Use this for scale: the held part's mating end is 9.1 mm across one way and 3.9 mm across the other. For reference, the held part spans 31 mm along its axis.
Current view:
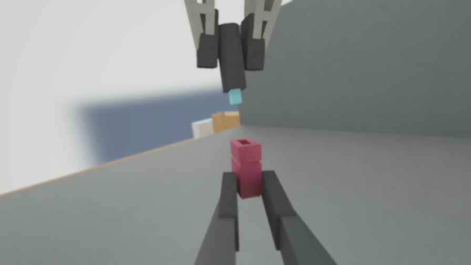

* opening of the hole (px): (244, 141)
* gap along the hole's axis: 17 mm
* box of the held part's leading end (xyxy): [230, 102, 241, 104]
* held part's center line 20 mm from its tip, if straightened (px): (233, 55)
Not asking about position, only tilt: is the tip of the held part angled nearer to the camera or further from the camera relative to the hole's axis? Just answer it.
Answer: nearer
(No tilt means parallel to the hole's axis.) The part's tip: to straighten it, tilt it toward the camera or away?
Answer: Away, by 4°.
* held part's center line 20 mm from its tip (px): (229, 57)
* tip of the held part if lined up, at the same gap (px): (243, 103)
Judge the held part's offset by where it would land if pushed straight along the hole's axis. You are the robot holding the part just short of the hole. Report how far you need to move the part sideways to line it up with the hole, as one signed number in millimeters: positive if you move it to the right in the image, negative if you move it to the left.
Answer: +3 mm
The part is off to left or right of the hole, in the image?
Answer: Left
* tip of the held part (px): (235, 103)
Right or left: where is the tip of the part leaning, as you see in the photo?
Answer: right
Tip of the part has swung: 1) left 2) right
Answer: 2
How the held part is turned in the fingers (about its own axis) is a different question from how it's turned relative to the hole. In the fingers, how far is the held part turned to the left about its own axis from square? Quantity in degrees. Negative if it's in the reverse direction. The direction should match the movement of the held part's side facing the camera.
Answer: 8
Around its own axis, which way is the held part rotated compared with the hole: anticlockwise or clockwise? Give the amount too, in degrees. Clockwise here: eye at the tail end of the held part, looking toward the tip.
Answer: 7° clockwise
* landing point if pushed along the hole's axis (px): (237, 140)
